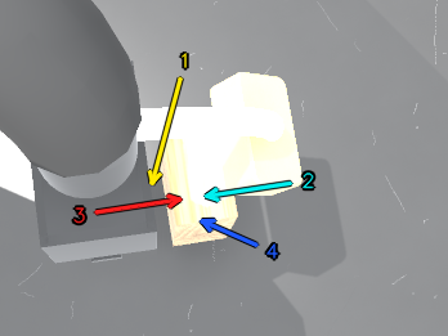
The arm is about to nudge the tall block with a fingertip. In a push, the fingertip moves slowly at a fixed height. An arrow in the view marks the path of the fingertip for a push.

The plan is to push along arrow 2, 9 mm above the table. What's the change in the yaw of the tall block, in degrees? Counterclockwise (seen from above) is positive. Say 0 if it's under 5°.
0
